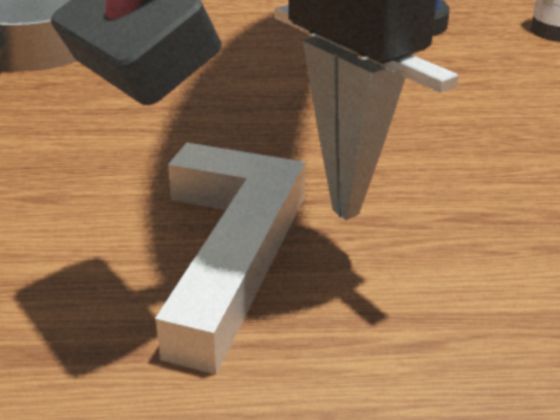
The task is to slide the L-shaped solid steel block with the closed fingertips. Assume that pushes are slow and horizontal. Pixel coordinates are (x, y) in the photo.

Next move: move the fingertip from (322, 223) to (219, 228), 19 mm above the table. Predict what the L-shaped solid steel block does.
It slides, and turns clockwise by about 20° (seen from above).
